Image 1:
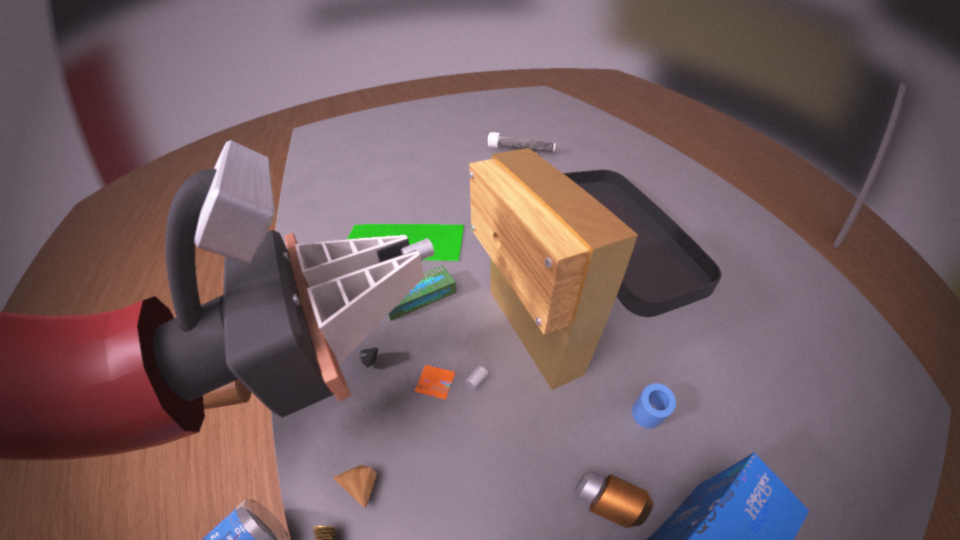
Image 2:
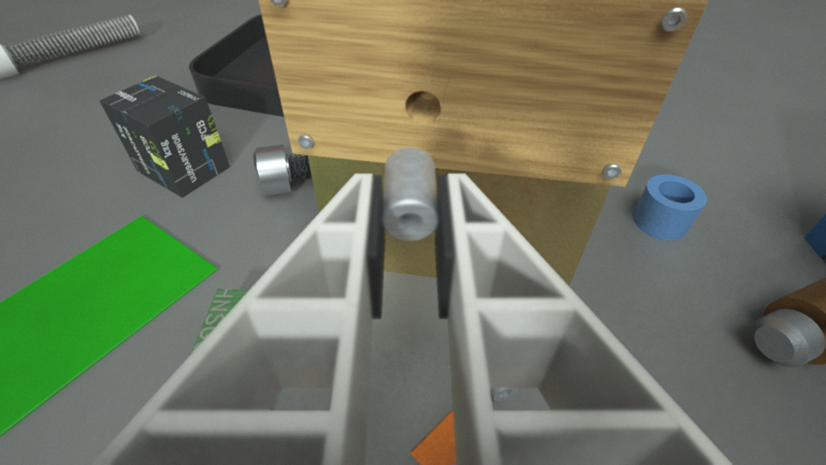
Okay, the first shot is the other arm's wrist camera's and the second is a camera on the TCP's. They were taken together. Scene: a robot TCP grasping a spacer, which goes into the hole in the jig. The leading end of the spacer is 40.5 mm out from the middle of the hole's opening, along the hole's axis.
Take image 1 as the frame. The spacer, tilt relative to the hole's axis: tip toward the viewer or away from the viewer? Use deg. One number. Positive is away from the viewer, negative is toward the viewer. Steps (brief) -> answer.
If it were straight, the spacer would be seen about 81° from end-on
It's seen about 74° from end-on
Its rear end leans 81 - 74 = 7° toward the viewer, so its tip points away from the viewer
Answer: 7
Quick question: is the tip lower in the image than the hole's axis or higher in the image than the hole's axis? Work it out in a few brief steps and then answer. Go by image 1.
Tip at (430, 246), hole at (496, 240)
Gap along the axis ≈ 40.5 mm
Pushed straight in, it lands at (499, 228)
Its miss has a component of 10.8 px toward the top of the picture
Scale that way ≈ 1.73 px/mm
Offset = 10.8 / 1.73 = 6.2 mm
Answer: Higher
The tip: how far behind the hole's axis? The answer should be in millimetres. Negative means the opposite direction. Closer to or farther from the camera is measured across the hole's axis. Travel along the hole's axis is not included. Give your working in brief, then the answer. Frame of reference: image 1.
Image 1: tip at (430, 246), hole at (496, 240)
Image 2: tip at (409, 168), hole at (422, 107)
Let g be the gap along the axis, d the offset away from image 1's camera, and s the offset downward in image 1
s ≈ -6.2 mm
In image 1 it looks 34.9 mm out along the axis: 0.94 g + 0.35 d + 0.01 s = 34.9
In image 2 it looks 0.6 mm across the axis (right is positive): -0.61 d + 0.79 s = 0.6
Solving: g = 40.5 mm, d = -9.0 mm
Answer: -9.0
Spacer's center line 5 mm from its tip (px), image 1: (421, 250)
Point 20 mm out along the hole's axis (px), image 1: (464, 249)
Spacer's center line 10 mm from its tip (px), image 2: (410, 203)
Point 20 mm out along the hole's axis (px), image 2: (411, 150)
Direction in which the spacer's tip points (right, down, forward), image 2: [0.00, -0.72, 0.69]
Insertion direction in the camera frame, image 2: [0.16, -0.71, 0.69]
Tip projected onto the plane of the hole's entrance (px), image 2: (435, 71)
